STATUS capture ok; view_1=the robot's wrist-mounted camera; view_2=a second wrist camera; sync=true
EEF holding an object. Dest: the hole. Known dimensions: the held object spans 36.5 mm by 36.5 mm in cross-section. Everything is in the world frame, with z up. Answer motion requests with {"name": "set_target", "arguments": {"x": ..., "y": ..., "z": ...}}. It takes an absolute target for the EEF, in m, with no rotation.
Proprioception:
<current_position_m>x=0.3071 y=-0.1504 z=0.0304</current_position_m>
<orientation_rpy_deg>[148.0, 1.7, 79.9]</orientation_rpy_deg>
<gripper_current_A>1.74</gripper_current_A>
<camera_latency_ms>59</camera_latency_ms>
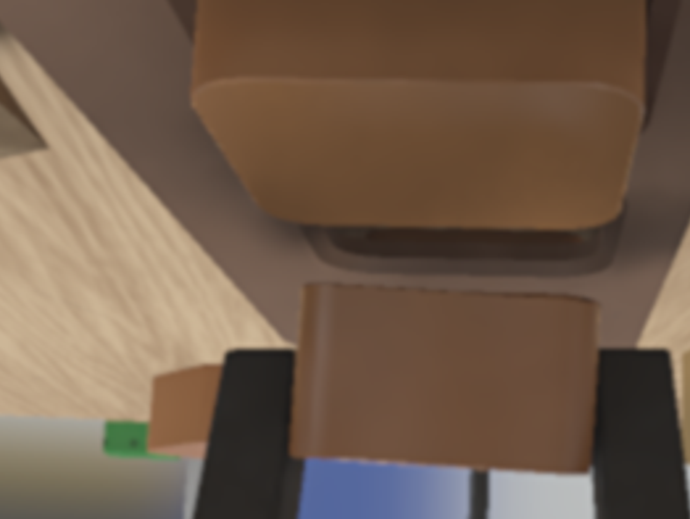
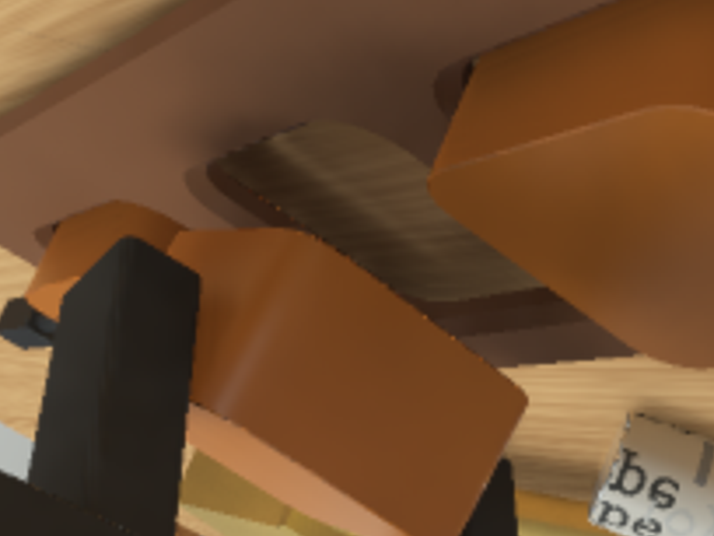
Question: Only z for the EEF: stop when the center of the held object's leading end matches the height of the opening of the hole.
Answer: {"name": "set_target", "arguments": {"x": 0.3071, "y": -0.1504, "z": 0.0207}}
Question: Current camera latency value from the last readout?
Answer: 59 ms
